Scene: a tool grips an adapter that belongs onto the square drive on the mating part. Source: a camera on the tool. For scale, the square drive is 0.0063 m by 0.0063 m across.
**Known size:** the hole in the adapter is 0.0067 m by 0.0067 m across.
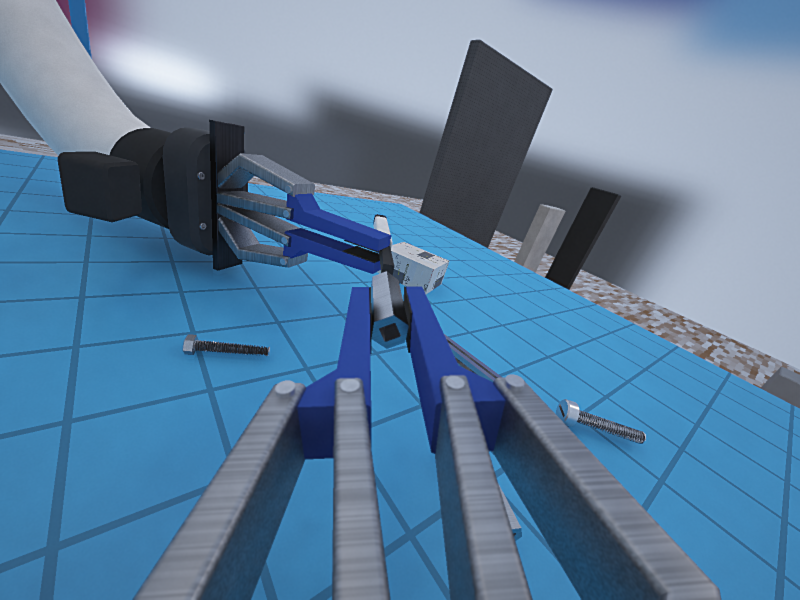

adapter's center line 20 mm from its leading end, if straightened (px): (386,302)
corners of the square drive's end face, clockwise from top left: (383,263), (394,265), (392,276), (381,274)
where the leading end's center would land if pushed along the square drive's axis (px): (382,272)
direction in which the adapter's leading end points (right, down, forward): [-0.07, -0.44, 0.90]
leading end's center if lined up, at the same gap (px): (389,281)

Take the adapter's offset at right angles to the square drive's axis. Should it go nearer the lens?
Yes
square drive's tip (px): (387,270)
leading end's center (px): (384,284)

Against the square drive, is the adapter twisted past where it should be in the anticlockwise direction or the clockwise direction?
anticlockwise

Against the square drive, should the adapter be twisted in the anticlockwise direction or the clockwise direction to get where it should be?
clockwise

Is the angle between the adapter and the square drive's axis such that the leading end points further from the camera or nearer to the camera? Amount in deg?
0°
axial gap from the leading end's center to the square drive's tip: 16.5 mm
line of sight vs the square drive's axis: 21°

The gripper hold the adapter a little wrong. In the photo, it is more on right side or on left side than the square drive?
Left side

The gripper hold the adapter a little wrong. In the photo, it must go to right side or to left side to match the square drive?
Right side
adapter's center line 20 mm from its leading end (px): (386,302)
